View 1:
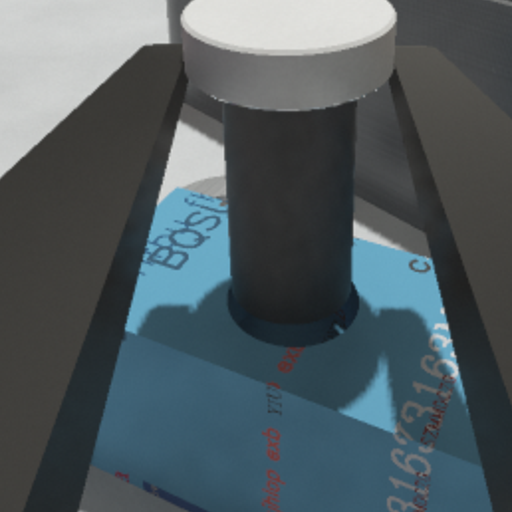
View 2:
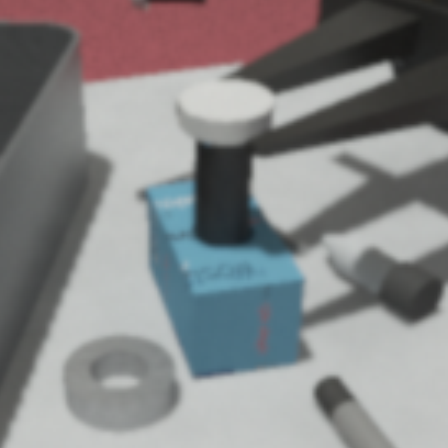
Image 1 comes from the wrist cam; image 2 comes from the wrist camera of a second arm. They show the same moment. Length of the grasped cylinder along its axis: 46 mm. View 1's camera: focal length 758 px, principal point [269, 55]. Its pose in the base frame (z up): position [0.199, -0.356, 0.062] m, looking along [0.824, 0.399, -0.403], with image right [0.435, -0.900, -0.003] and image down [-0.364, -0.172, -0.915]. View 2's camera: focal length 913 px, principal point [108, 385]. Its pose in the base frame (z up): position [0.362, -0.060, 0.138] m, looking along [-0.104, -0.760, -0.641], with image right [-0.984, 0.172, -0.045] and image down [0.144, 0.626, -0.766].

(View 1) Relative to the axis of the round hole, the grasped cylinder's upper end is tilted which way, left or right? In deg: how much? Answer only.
1° left
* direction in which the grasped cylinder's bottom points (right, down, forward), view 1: [0.02, 0.92, 0.40]
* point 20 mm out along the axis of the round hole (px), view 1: [294, 189]
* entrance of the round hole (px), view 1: [293, 297]
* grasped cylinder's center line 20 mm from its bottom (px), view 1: [290, 173]
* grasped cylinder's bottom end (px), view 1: [291, 281]
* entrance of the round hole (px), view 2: [223, 232]
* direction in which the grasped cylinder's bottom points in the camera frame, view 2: [0.04, 0.76, 0.65]
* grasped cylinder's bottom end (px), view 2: [220, 230]
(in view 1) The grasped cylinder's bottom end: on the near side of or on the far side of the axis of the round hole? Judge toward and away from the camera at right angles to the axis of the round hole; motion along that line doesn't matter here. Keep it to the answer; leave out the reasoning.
far side
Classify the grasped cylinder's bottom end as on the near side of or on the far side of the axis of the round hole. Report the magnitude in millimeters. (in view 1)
2 mm to the far side
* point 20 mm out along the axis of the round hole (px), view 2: [226, 178]
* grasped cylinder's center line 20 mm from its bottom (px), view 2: [222, 176]
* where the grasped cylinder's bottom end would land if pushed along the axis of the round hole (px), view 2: [220, 234]
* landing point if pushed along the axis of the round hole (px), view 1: [291, 289]
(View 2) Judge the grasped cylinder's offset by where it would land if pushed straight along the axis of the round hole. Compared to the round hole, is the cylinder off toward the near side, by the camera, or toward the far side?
Toward the near side, 1 mm.
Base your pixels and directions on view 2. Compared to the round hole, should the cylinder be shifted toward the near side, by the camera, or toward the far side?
Toward the far side, 1 mm.
